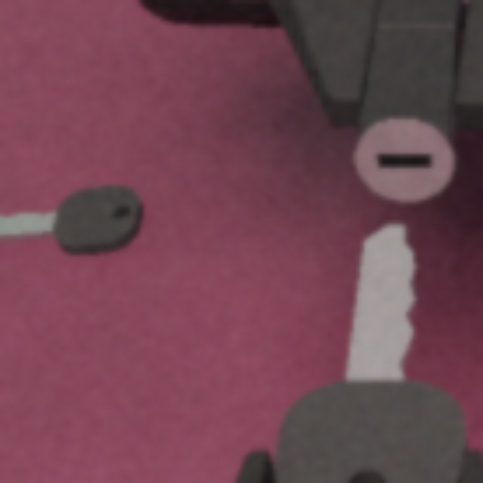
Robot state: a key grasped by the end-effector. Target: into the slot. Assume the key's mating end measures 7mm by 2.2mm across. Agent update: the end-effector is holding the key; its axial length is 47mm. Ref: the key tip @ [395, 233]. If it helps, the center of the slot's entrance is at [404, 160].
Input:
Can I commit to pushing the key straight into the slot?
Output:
Yes. It's lined up and straight, so push it straight in.
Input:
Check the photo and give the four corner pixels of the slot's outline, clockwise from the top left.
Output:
[376, 153], [431, 153], [432, 168], [378, 168]
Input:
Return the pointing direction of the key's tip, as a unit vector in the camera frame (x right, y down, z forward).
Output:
[-0.01, -0.69, 0.73]
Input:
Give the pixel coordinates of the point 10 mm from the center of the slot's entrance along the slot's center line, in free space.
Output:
[399, 204]
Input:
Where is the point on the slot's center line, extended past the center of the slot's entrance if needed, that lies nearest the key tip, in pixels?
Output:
[396, 233]
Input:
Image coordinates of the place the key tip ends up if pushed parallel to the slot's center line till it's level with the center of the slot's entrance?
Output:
[404, 160]
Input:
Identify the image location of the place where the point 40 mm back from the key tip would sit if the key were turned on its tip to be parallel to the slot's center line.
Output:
[368, 468]
